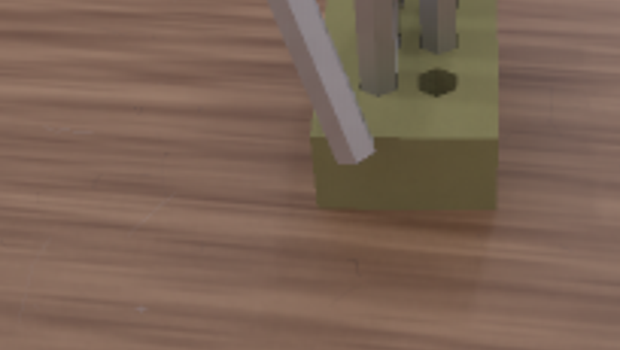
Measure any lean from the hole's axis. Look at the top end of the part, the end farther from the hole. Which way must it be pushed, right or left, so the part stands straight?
Right
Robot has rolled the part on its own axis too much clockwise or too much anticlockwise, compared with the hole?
anticlockwise
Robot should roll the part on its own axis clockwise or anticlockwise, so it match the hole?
clockwise
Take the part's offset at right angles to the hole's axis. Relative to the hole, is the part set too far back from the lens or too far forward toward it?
Too far forward toward the lens, 26 mm.
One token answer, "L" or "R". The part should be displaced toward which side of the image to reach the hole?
R
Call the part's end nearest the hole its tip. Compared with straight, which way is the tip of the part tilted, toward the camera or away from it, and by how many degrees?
Toward the camera, 14°
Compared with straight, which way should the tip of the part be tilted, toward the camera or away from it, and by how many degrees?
Away from the camera, 14°
